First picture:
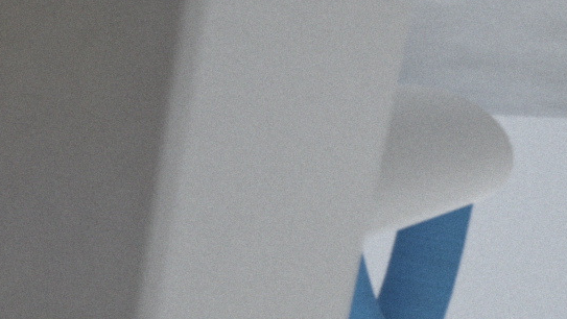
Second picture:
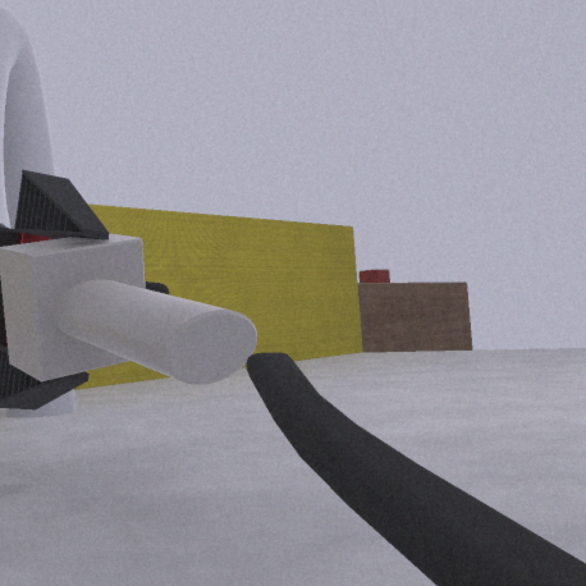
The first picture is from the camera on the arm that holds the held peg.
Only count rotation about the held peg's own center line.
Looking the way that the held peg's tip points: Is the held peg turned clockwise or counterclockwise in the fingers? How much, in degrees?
16 degrees clockwise
